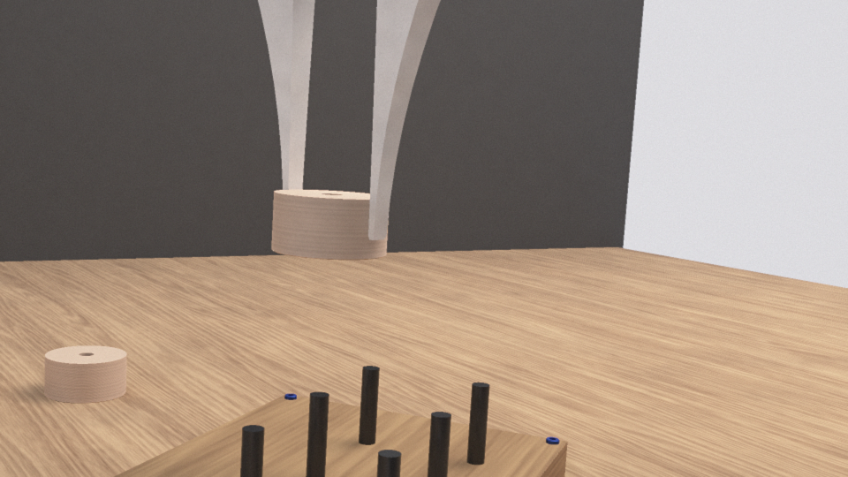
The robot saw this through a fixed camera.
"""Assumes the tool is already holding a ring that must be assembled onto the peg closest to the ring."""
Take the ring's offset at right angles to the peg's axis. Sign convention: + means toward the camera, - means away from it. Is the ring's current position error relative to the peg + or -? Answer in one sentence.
The error is -.
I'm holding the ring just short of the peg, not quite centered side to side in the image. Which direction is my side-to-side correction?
Leftward.
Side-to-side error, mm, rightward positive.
0.9 mm
